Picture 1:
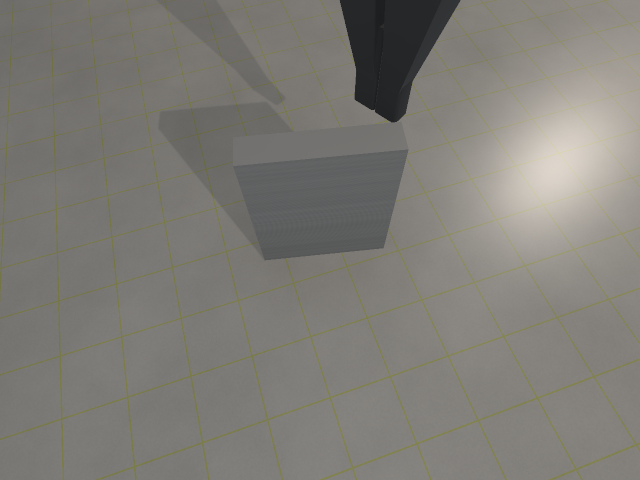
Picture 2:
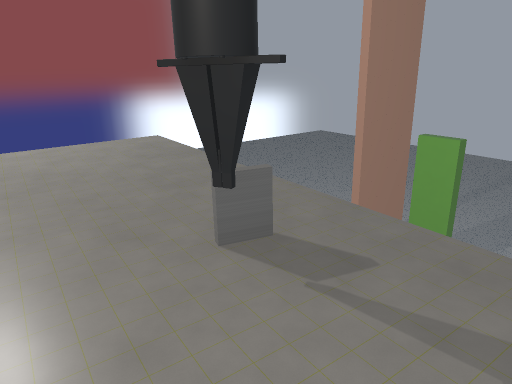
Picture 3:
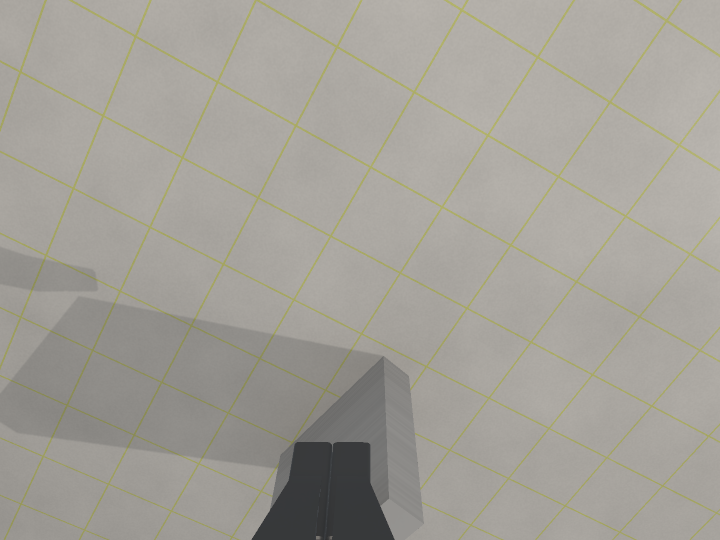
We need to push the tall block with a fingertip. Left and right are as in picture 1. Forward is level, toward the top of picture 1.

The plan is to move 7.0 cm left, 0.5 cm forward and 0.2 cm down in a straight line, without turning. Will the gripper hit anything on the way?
No
